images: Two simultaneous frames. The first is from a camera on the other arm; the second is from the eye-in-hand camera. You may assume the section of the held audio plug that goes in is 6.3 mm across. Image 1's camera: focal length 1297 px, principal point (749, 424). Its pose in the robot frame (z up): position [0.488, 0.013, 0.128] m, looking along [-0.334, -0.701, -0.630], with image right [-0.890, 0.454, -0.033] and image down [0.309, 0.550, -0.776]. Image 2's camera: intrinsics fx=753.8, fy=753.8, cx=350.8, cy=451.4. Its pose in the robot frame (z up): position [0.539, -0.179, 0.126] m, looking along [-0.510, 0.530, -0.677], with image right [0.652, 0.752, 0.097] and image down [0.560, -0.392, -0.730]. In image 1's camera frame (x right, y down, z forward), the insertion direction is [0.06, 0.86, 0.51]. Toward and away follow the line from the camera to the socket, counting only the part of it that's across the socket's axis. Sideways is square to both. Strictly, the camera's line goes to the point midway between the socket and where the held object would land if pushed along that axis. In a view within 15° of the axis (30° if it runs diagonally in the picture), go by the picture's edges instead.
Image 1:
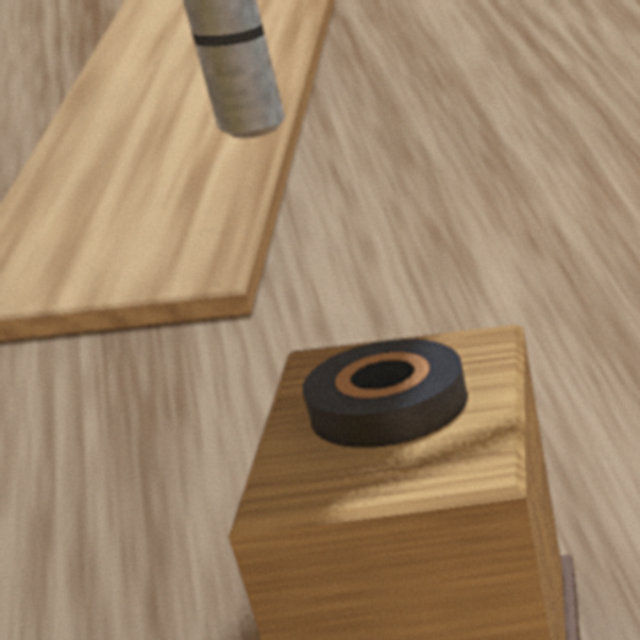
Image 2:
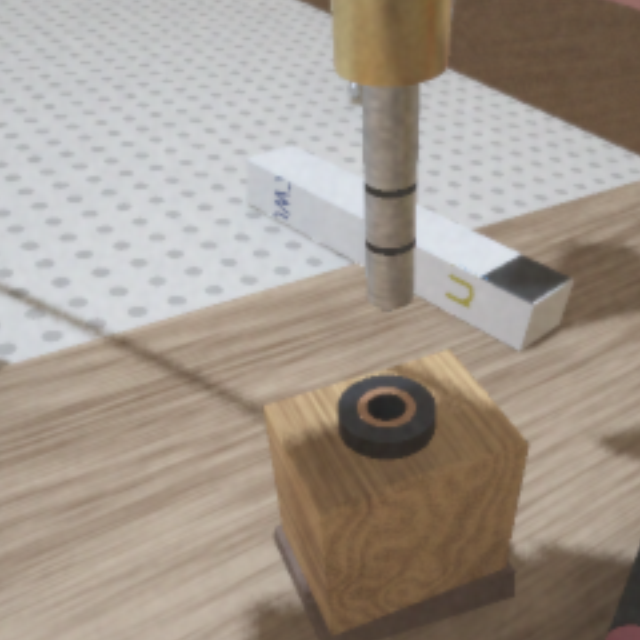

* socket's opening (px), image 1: (382, 374)
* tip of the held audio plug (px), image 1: (253, 131)
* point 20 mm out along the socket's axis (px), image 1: (341, 196)
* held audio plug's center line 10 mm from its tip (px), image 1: (226, 26)
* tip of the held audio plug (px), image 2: (390, 301)
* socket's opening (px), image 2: (386, 407)
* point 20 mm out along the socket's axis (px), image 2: (386, 307)
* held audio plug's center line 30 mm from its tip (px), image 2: (390, 65)
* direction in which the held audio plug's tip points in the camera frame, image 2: [0.03, 0.69, 0.72]
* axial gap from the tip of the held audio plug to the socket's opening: 27 mm
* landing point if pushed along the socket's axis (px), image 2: (389, 440)
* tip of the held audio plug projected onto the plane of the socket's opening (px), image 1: (315, 370)
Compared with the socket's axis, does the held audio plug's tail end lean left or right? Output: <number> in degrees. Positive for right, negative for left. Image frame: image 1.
0.0
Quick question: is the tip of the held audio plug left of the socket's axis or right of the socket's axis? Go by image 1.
left
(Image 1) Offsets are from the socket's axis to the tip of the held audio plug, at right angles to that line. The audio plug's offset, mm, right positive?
-7 mm
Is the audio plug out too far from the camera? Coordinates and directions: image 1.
Yes
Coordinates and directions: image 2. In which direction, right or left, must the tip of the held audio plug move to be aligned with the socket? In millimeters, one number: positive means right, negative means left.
-1
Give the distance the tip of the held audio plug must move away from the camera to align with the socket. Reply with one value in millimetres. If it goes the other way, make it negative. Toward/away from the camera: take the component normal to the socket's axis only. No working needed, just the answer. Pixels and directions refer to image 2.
+8
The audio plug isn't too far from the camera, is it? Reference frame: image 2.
No, it isn't.
